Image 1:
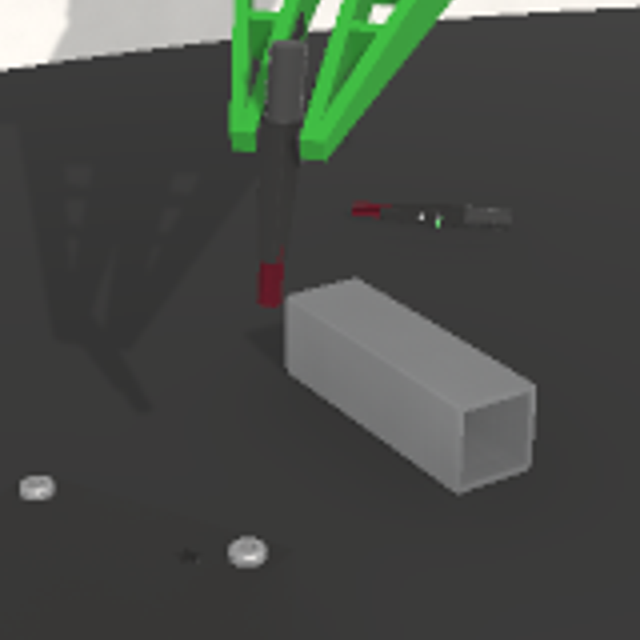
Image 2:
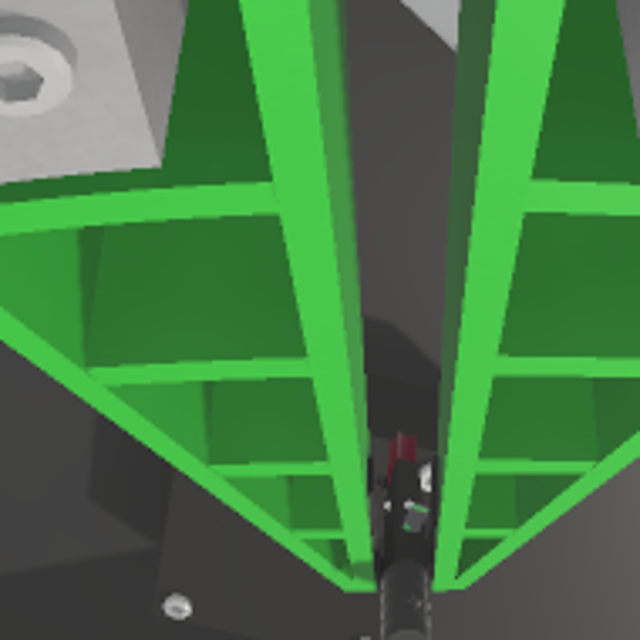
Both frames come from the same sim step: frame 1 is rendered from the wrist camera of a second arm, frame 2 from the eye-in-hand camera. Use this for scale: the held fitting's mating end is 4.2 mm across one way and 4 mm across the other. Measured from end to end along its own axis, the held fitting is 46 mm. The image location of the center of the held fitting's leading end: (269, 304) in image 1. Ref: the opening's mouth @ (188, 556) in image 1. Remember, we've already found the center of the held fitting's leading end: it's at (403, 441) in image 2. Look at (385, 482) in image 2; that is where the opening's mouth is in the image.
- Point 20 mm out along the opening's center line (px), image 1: (181, 449)
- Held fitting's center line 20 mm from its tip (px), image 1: (277, 192)
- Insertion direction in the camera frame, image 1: [0.02, 0.81, 0.58]
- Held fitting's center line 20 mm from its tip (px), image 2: (403, 520)
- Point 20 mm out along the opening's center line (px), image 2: (376, 553)
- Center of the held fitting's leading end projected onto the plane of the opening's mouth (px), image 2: (414, 335)
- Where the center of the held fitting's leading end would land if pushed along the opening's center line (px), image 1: (272, 459)

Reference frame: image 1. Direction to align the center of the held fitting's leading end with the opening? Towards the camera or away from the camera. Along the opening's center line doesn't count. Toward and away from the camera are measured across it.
Towards

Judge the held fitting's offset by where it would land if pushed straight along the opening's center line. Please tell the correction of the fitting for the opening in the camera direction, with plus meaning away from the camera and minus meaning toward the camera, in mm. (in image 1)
-30.8 mm

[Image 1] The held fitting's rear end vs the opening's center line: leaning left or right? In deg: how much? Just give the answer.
5° right

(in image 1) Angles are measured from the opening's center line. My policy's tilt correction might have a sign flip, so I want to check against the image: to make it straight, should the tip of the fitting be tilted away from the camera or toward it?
The tip should be tilted away from the camera.

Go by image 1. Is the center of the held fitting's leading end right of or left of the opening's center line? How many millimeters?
15.2 mm right

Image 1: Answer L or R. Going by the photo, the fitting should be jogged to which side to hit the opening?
L

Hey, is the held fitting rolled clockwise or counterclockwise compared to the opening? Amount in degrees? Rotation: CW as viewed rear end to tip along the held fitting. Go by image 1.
Can't tell exactly from this view: somewhere between 37° clockwise and 8° counterclockwise. I'd look again from closer, or from another side.
